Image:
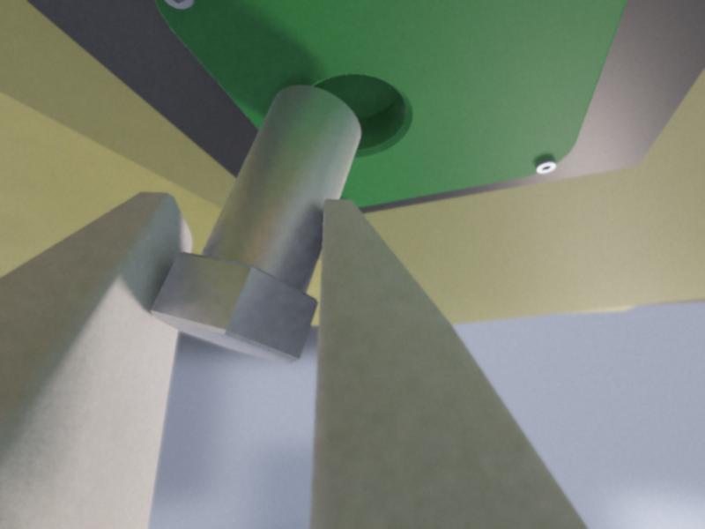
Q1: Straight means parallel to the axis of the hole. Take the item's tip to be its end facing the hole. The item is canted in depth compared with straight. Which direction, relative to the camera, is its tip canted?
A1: Away from the camera

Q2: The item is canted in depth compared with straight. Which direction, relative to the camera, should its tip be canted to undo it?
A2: Toward the camera

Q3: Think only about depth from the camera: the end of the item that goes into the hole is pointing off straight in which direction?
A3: Away from the camera

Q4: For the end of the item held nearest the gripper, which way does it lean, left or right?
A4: left

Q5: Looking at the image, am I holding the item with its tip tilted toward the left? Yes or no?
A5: No

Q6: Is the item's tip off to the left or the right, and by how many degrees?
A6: The right, 18°

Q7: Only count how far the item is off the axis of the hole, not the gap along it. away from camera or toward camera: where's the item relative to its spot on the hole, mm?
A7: toward camera, 3.0 mm

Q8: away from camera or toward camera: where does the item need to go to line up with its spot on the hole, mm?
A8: away from camera, 3.0 mm

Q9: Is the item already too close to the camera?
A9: Yes

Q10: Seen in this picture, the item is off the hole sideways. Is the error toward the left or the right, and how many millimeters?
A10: Toward the left, 6.7 mm

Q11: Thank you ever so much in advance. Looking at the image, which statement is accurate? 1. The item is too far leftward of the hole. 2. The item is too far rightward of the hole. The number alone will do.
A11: 1

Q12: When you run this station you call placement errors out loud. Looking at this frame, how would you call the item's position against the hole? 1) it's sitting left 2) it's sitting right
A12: 1
